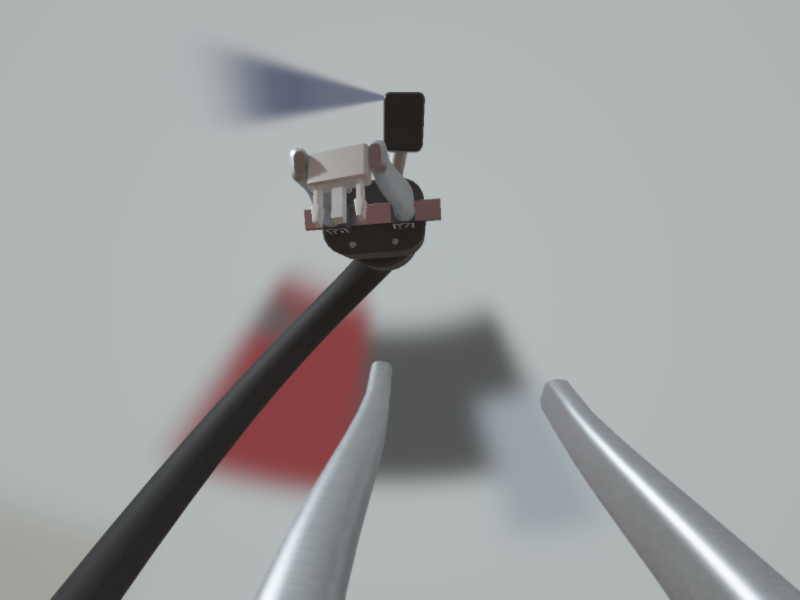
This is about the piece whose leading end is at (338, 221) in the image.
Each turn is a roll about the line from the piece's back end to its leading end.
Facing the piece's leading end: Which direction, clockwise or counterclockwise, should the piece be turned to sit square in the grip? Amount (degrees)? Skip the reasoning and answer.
Clockwise, 6°
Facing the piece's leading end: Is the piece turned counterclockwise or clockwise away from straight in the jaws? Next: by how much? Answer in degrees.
Counterclockwise, 6°
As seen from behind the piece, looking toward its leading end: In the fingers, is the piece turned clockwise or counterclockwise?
Clockwise
